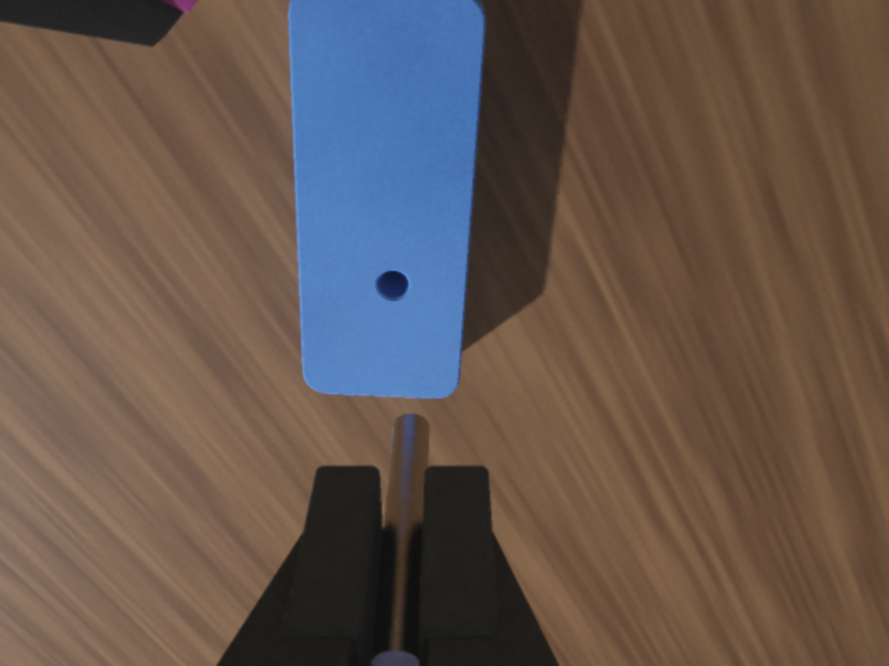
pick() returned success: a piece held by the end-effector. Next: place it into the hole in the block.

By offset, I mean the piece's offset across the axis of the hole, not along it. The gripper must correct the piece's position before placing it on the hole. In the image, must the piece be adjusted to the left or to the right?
To the left
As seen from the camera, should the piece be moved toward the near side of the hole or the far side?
near
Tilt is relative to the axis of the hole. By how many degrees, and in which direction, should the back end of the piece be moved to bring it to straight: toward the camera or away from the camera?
5°, toward the camera
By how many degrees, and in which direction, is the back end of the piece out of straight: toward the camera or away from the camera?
5°, away from the camera
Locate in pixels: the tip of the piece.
[411, 427]
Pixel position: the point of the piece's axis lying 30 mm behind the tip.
[399, 617]
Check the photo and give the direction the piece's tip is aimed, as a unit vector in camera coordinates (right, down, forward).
[0.01, -0.58, 0.82]
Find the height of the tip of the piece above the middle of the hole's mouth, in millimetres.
37.0 mm
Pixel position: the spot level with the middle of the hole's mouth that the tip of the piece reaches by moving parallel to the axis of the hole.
[419, 299]
